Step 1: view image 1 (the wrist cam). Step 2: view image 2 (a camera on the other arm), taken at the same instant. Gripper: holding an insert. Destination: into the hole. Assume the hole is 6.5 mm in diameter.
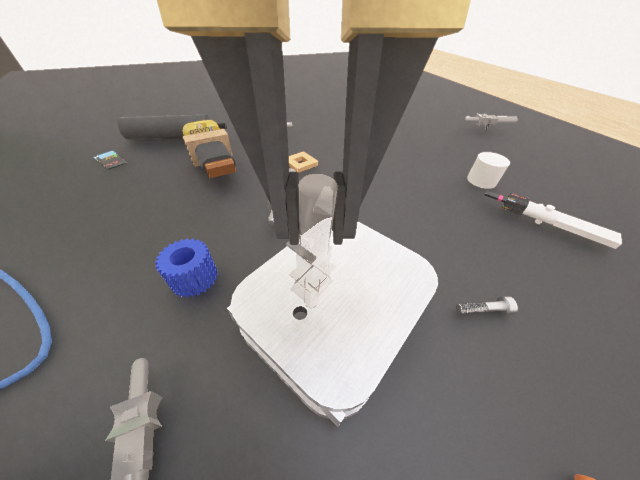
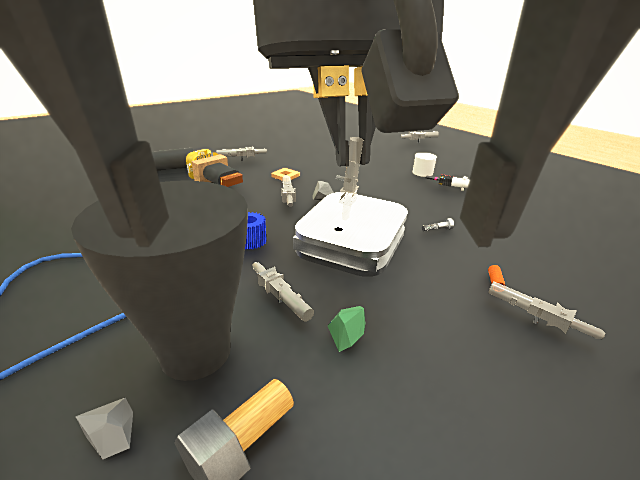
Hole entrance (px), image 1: [300, 312]
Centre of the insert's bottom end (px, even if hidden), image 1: [311, 303]
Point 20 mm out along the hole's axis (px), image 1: [298, 286]
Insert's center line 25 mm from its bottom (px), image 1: [312, 271]
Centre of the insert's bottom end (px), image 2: [345, 219]
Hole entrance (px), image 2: [338, 229]
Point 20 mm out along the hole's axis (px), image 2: [340, 205]
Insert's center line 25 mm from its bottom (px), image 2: [349, 189]
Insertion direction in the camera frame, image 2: [-0.03, 0.85, 0.52]
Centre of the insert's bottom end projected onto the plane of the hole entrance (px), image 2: [344, 228]
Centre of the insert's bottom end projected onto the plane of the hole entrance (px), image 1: [310, 313]
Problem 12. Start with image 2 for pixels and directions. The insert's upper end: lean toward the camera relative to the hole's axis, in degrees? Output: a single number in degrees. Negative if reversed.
4
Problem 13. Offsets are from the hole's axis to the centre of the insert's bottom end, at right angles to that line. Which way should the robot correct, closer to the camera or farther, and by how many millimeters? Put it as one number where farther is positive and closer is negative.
-2 mm
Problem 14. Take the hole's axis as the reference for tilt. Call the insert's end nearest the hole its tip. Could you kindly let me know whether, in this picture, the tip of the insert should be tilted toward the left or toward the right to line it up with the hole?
The tip should be tilted toward the right.
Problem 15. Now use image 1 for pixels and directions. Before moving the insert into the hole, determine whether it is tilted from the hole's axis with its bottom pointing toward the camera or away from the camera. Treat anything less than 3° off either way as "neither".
Away
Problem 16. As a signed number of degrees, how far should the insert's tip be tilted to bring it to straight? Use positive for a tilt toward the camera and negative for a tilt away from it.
+5°
